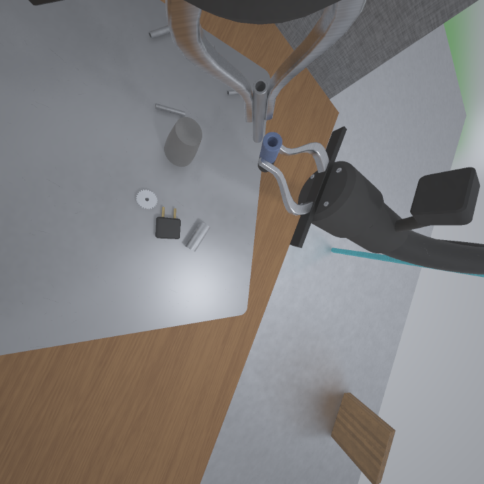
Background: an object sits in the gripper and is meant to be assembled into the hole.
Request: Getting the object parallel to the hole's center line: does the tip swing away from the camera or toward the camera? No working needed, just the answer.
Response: Toward
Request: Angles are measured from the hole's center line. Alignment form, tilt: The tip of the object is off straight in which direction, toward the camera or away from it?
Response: The tip is off straight by 4° away from the camera.
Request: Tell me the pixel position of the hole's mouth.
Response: (272, 141)
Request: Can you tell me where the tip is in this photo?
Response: (257, 137)
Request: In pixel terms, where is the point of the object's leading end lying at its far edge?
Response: (258, 133)
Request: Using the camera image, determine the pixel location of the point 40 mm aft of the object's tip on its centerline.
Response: (259, 95)
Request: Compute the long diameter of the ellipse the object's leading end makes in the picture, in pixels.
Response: 10 px
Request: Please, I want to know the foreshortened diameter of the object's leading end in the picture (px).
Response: 10 px
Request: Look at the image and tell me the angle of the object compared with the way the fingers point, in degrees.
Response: 0°
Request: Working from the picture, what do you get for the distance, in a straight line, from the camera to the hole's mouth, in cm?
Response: 15.6 cm
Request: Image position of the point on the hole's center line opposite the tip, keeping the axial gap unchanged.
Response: (272, 140)
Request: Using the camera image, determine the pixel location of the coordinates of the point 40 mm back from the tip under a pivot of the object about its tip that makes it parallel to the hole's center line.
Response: (265, 90)
